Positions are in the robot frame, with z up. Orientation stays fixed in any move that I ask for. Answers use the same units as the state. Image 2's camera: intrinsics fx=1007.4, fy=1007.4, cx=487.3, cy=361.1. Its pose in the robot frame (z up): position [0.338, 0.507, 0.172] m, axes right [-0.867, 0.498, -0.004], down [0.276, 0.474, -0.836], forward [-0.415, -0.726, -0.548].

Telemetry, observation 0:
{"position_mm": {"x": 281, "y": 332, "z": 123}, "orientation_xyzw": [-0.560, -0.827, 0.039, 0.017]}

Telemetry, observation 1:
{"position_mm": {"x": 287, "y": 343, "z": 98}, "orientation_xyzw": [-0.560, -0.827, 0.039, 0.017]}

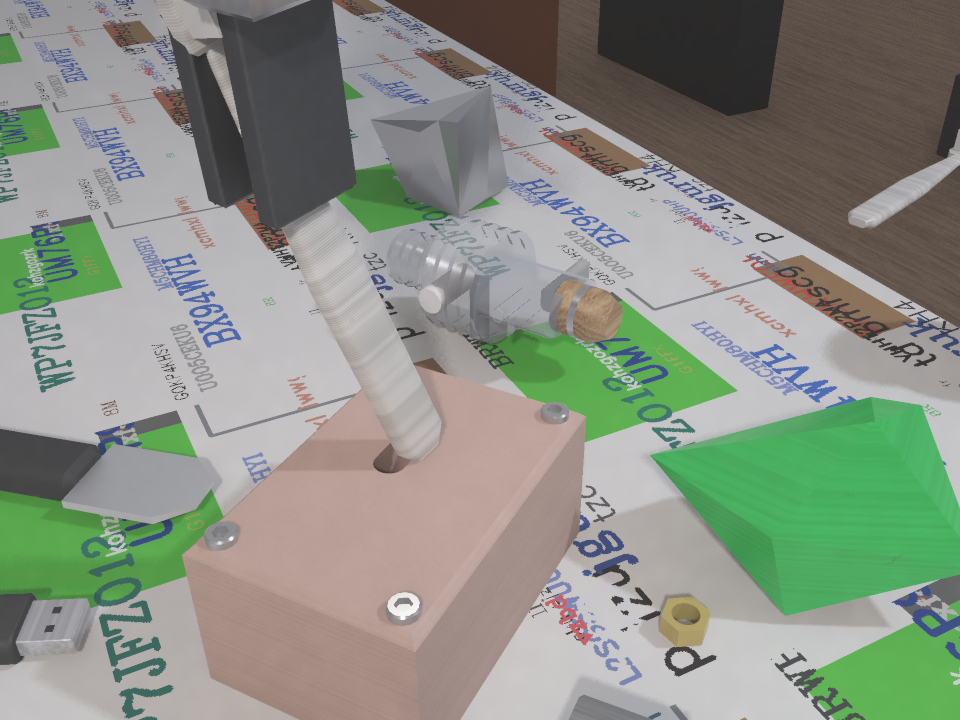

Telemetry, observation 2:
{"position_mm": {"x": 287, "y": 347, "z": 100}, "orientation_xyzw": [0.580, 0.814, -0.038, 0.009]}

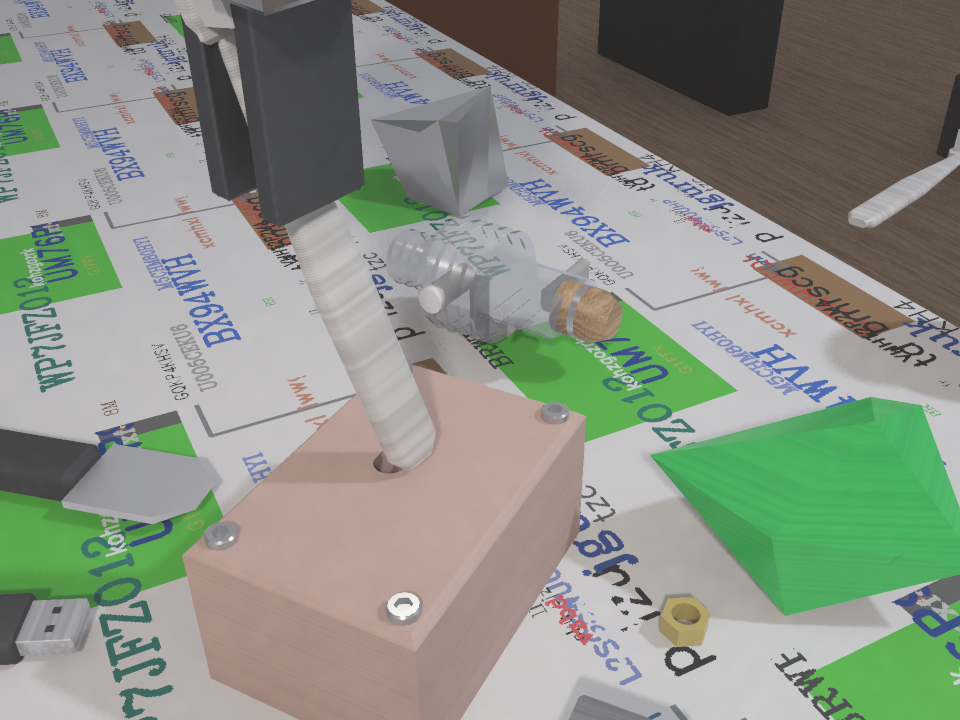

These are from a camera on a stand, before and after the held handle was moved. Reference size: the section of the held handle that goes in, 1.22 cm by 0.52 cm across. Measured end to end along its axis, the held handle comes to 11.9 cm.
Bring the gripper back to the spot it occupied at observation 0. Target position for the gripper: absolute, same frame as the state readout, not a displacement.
{"x": 281, "y": 332, "z": 123}
